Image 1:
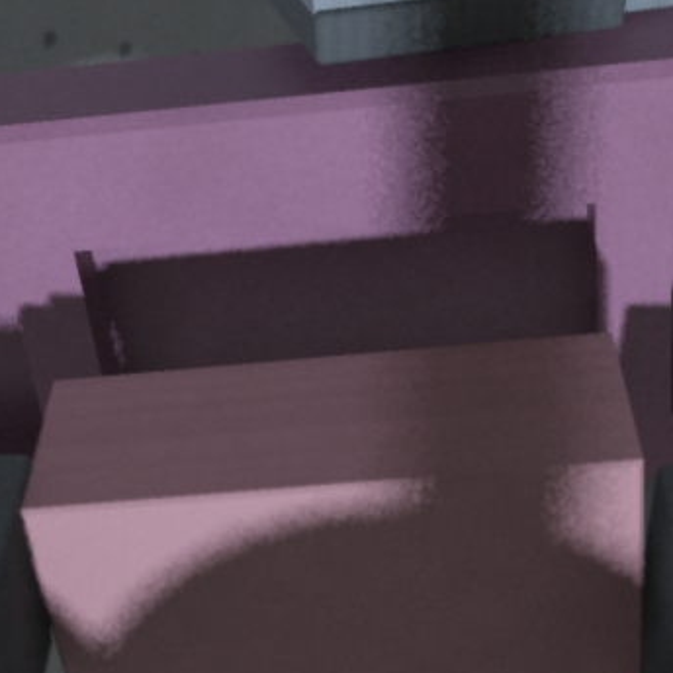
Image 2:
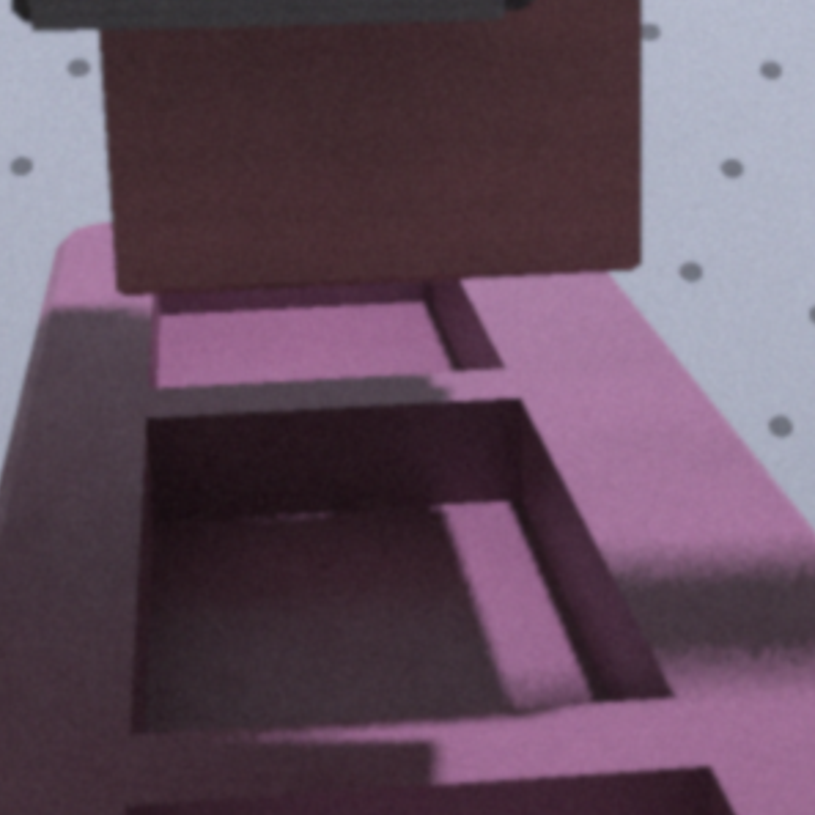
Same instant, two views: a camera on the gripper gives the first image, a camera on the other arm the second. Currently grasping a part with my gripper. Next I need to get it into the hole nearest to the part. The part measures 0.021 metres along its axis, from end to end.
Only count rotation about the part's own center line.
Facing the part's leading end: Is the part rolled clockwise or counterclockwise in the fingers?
clockwise

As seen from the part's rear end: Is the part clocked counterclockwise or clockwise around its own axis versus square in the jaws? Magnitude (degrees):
7.0 deg counterclockwise

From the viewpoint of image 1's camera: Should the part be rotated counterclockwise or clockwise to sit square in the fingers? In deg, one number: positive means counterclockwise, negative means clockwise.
-7.0

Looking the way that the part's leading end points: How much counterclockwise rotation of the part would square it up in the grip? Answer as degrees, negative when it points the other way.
-7.0

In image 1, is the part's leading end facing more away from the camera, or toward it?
away
